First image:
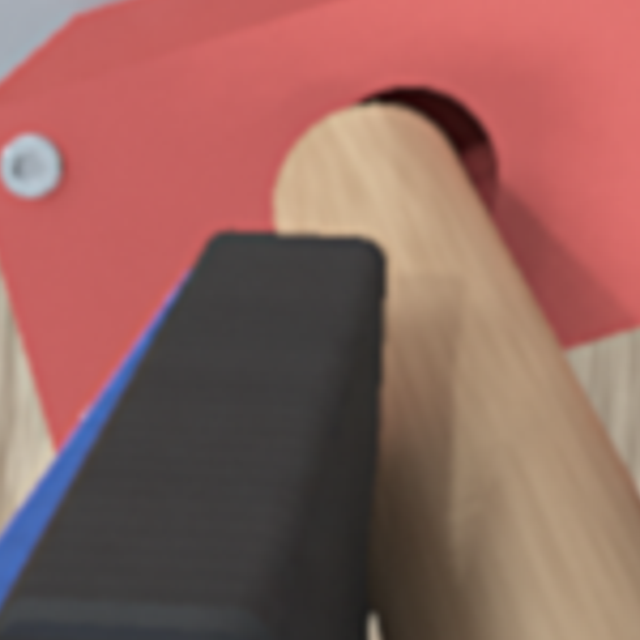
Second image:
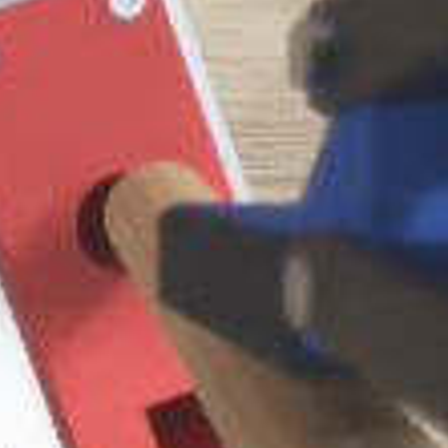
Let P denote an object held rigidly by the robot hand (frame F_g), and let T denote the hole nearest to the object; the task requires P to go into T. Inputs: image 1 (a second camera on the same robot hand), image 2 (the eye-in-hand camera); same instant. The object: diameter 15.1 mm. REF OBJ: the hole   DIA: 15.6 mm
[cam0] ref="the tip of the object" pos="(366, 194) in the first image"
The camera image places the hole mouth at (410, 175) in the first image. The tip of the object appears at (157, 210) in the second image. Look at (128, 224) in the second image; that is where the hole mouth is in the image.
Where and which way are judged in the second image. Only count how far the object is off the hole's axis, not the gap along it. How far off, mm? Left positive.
-2 mm
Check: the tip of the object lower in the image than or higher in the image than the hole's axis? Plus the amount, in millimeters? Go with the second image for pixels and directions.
Higher, 3 mm
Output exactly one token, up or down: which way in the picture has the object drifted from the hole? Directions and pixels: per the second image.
up
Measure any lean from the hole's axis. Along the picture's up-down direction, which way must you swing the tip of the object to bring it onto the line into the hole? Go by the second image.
Downward
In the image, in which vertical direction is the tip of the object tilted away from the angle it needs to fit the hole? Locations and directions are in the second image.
Up
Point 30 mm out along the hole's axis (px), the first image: (370, 308)
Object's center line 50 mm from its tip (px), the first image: (482, 489)
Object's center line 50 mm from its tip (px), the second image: (260, 357)
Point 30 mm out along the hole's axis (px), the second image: (177, 240)
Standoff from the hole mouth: 11 mm
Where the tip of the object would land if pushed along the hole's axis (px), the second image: (140, 206)
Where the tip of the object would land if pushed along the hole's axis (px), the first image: (381, 152)
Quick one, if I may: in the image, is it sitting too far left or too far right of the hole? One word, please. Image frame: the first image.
left
